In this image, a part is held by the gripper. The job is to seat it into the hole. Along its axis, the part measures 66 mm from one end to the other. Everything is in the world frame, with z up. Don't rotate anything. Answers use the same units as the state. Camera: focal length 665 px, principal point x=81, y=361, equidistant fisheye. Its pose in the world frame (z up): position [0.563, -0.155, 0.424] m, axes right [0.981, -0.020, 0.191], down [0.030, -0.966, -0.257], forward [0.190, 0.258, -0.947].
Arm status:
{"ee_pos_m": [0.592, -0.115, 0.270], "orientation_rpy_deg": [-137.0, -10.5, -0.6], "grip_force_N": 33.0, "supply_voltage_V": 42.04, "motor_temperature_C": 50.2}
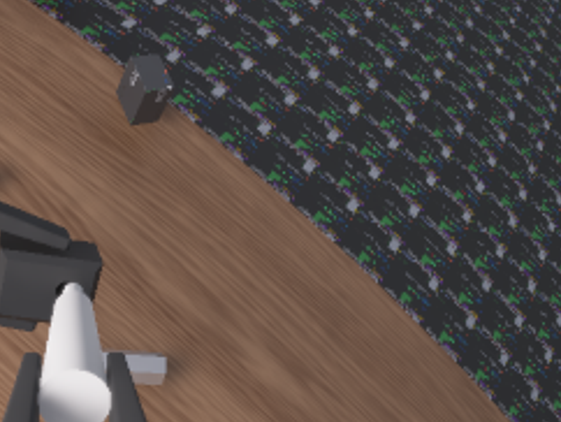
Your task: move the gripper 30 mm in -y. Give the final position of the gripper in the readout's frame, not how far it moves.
[0.592, -0.145, 0.270]
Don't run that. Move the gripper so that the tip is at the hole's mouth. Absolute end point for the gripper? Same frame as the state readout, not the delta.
[0.590, -0.115, 0.269]
